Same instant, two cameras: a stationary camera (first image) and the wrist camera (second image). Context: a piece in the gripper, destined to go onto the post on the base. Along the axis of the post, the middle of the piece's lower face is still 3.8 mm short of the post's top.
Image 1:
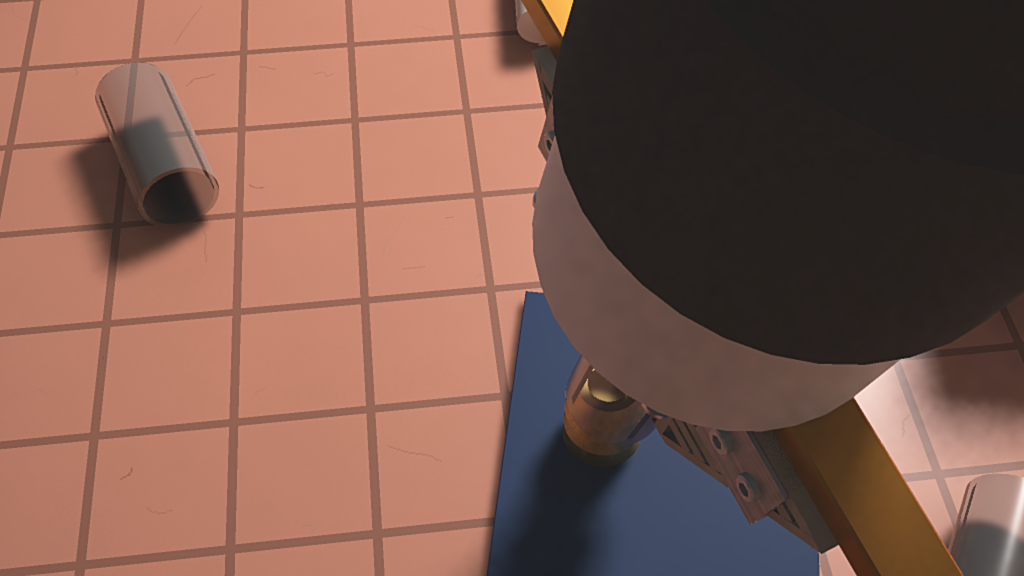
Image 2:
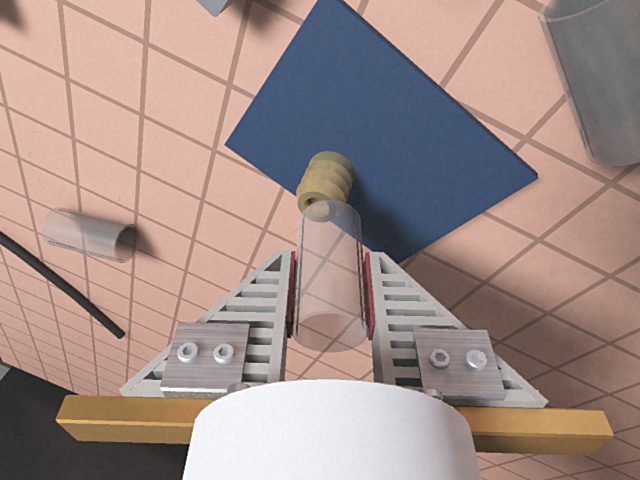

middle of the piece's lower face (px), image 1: (615, 397)
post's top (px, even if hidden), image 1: (608, 383)
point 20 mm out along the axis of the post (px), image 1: (616, 328)
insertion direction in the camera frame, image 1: [-0.01, 0.60, 0.80]
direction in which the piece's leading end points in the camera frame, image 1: [-0.13, 0.40, 0.91]
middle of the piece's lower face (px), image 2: (329, 222)
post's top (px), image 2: (316, 207)
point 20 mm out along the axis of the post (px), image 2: (298, 250)
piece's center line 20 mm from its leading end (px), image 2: (329, 269)
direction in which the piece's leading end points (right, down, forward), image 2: [0.03, -0.72, 0.69]
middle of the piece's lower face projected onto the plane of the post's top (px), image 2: (332, 214)
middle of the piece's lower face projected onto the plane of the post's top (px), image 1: (613, 407)
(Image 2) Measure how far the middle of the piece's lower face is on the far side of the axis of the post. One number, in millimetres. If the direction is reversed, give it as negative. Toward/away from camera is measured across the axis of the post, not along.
0.5
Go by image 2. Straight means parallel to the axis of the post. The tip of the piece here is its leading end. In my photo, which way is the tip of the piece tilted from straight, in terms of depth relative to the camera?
Away from the camera
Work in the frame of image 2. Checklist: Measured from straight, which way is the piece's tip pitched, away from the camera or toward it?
The tip is pitched 4° away from the camera.
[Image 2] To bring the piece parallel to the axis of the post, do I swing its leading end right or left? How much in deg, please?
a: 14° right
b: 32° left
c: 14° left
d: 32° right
a
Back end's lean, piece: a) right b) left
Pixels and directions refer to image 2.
a
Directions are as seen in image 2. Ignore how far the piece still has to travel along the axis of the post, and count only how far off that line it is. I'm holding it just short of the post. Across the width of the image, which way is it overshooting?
To the right.
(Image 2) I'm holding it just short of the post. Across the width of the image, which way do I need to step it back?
To the left.
